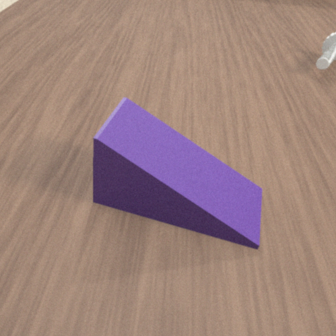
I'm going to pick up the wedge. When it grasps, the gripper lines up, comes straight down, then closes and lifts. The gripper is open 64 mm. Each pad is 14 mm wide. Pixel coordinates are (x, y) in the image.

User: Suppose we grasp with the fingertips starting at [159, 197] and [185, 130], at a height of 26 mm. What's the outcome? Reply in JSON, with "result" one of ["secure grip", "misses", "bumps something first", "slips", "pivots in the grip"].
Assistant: {"result": "secure grip"}
